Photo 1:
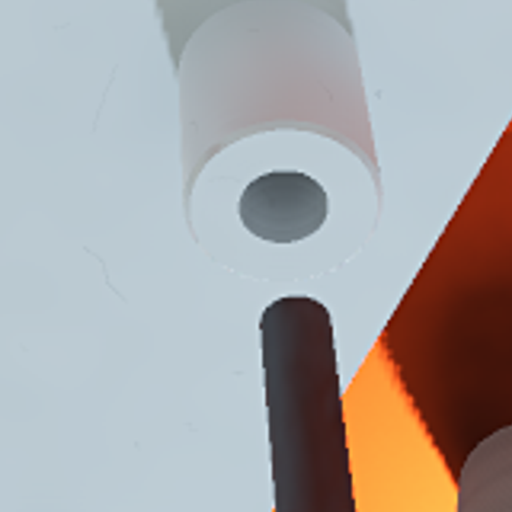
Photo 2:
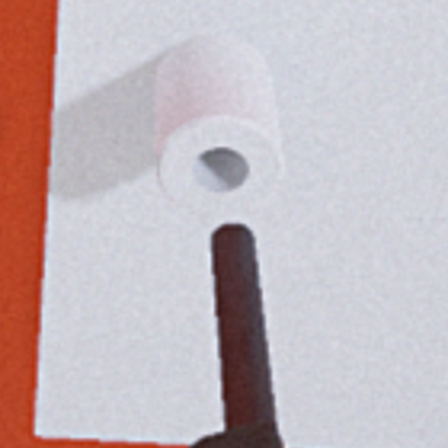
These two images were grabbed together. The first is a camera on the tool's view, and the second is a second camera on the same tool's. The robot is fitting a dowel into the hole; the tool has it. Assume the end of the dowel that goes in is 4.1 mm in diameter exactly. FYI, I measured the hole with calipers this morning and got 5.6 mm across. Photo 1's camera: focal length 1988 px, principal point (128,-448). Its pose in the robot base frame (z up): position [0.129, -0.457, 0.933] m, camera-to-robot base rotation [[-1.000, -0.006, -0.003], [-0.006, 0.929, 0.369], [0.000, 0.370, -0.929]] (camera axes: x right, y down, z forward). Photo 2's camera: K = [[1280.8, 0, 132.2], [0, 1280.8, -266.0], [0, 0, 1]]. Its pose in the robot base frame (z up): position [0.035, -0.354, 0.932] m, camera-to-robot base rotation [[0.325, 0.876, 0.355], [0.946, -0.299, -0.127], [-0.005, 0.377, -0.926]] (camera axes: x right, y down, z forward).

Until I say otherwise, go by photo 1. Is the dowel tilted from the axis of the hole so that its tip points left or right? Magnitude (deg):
0.0 deg

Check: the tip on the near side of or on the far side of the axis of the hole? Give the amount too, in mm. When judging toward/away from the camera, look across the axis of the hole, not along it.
far side, 0.6 mm
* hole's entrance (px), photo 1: (283,207)
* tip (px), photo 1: (295,323)
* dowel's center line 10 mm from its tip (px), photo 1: (310,462)
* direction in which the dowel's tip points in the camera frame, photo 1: [0.00, -0.38, 0.93]
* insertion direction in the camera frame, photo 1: [0.00, -0.37, 0.93]
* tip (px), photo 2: (232,239)
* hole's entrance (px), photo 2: (220,170)
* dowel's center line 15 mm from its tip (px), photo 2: (246,381)
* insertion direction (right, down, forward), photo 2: [0.01, -0.38, 0.93]
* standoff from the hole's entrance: 9.2 mm
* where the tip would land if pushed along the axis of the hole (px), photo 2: (226,168)
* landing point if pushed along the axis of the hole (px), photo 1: (283,214)
